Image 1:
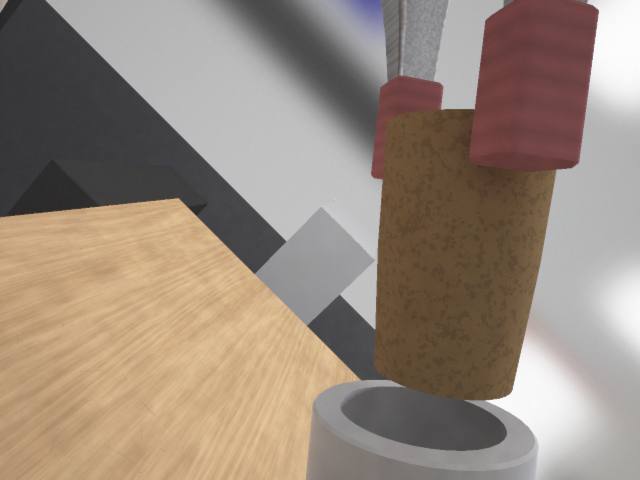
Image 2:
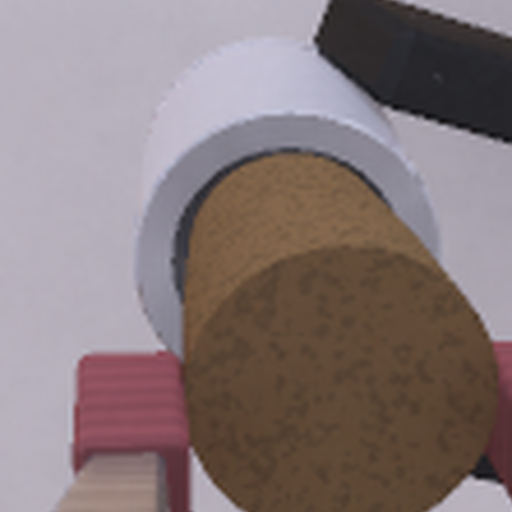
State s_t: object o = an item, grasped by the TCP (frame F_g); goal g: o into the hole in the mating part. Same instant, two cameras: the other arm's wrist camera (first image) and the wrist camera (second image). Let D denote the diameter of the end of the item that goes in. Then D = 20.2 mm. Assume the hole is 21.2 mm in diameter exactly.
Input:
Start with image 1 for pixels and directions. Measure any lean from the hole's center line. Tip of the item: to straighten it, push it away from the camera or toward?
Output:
Toward
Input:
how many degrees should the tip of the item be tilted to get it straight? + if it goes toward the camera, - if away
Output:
+2°
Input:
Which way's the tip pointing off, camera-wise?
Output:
Away from the camera.
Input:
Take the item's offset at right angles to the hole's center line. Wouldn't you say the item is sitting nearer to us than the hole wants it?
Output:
No
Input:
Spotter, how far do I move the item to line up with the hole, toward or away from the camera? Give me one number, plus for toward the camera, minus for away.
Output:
+1.4 mm
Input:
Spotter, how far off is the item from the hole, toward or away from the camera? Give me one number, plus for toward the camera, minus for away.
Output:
-1.4 mm
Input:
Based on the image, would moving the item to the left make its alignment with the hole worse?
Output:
No
